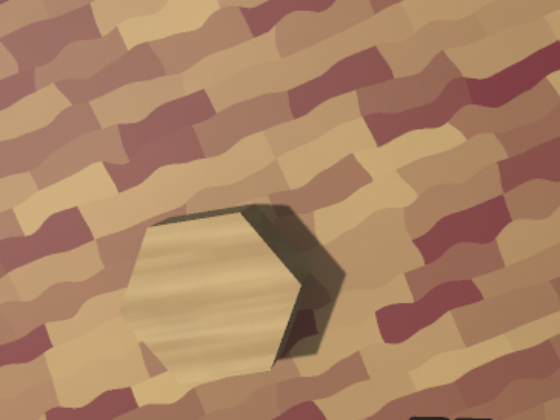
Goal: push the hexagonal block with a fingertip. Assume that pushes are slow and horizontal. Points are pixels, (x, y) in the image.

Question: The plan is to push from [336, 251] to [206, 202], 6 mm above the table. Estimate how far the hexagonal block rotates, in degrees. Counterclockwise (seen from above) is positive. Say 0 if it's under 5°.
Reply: 53

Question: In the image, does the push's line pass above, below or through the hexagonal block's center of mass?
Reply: Above it

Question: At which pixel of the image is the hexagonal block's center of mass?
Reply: [218, 291]

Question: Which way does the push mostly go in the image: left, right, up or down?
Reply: left
